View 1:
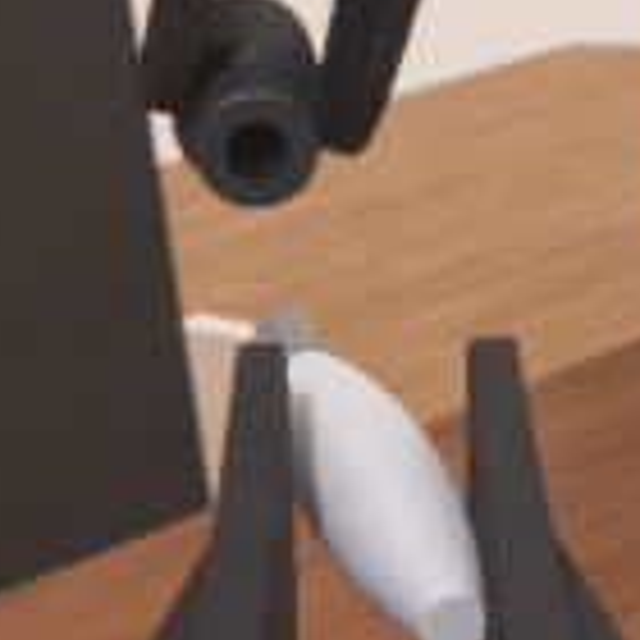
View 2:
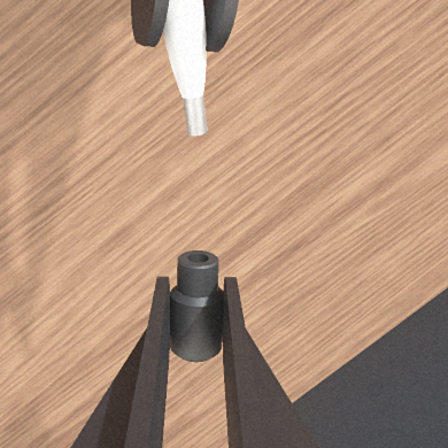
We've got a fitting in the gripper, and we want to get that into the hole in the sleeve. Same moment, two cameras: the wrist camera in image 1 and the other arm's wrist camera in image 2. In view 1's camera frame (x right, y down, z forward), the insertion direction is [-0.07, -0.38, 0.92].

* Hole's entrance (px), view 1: [257, 151]
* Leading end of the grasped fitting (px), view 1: [282, 337]
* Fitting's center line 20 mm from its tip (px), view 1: [361, 470]
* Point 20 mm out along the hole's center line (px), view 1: [276, 250]
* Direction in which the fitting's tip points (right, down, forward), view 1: [-0.23, -0.37, 0.90]
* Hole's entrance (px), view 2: [198, 258]
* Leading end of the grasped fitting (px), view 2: [197, 132]
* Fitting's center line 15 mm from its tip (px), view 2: [187, 56]
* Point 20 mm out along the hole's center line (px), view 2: [200, 168]
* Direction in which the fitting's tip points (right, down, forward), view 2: [0.14, 0.87, 0.48]
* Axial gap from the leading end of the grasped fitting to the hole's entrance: 27 mm
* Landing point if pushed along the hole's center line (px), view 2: [194, 251]
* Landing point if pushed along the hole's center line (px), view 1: [257, 196]
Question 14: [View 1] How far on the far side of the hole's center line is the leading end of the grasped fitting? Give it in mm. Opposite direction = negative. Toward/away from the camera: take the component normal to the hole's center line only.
3
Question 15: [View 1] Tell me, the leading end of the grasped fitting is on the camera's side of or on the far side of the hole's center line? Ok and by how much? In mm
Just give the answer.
3 mm to the far side
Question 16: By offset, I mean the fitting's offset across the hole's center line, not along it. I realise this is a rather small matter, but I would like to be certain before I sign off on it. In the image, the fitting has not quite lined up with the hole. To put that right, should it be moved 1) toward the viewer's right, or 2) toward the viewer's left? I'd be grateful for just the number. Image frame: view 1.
1
